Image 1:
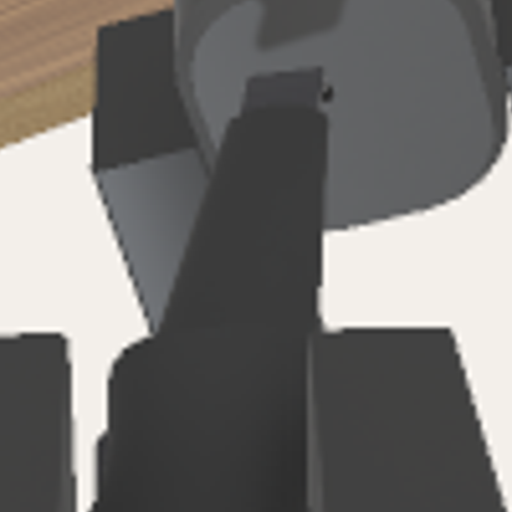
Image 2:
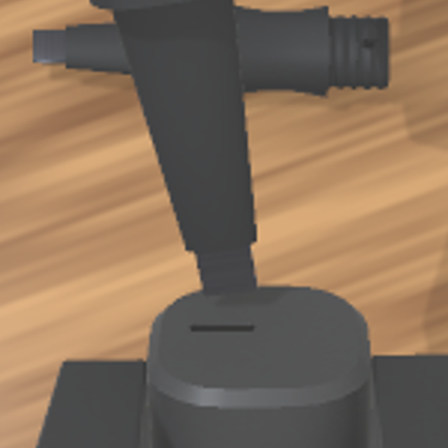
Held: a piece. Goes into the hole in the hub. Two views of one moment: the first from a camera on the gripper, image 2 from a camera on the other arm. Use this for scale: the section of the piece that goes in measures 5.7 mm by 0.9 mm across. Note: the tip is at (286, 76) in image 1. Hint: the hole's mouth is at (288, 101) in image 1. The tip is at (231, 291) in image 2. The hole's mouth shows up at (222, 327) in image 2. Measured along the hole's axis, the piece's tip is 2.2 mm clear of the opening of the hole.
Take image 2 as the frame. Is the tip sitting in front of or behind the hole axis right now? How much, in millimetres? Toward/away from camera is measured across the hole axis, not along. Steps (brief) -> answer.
Image 2: tip at (231, 291), hole at (222, 327)
Image 1: tip at (286, 76), hole at (288, 101)
Let g be the gap along the axis, d the offset away from image 2's camera, and s the offset to the right in image 2
s ≈ 1.0 mm
In image 2 it looks 3.7 mm out along the axis: 0.88 g + 0.47 d = 3.7
In image 1 it looks -1.8 mm out along the axis: 0.6 g - 0.77 d - 0.22 s = -1.8
Solving: g = 2.2 mm, d = 3.8 mm
Final answer: 3.8 mm behind
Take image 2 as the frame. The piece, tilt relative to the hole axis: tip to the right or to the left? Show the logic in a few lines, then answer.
Tip at (231, 291)
20 mm back along its center line: (193, 107)
If it were straight, that would be at (225, 104)
The difference has a component of 31.9 px to the left
At about 10.44 px/mm, that's 31.9 / 10.44 = 3.1 mm
Its back end leans asin(3.1 / 20) = 9° that way, so its tip points to the right
Final answer: right
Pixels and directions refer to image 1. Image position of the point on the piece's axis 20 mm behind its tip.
(249, 268)
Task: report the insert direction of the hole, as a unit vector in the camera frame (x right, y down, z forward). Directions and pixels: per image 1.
[-0.02, -0.72, 0.69]
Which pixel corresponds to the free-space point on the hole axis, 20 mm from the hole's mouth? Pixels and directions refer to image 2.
(216, 141)
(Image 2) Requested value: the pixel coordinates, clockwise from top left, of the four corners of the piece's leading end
(204, 293), (258, 285), (258, 290), (203, 297)
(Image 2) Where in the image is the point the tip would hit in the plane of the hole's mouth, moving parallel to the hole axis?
(231, 310)
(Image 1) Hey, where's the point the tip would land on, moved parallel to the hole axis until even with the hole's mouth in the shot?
(285, 57)
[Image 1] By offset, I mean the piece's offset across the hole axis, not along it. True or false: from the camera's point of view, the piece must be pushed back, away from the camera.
True
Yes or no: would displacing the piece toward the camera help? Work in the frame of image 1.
No
